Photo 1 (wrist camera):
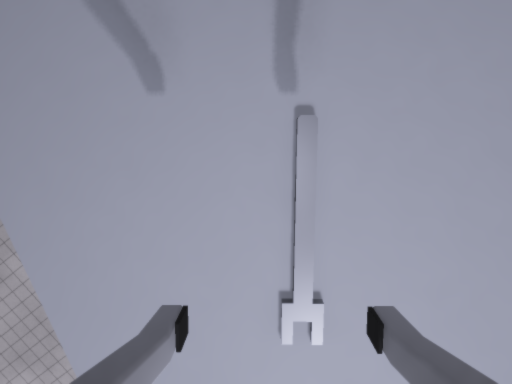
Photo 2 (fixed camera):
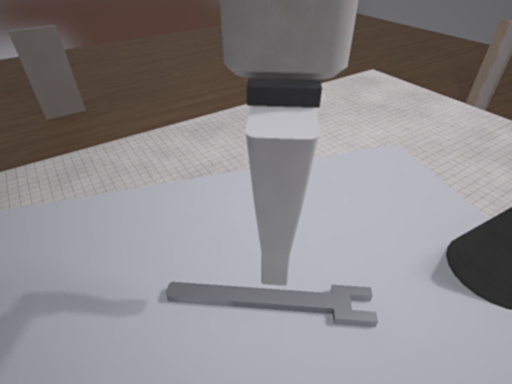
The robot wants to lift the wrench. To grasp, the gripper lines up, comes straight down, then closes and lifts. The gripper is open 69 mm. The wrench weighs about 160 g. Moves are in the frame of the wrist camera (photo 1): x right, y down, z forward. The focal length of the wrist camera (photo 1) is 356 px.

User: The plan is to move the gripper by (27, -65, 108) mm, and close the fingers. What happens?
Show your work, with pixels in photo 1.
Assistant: Open fingertips: (256, 169) and (356, 169)
Their height above the table: 3 mm
Way in: clear.
The fingers overlap it by 5 mm from their tips.
Width at the pads: 13 mm
Once gripped, the pads press on it head-on.
Weight: about 160 g
Center of mass: (303, 244), 53 mm horizontally from the middle of where it's gripped
The pads can hold that.
Answer: It's held firmly, and lifts cleanly.
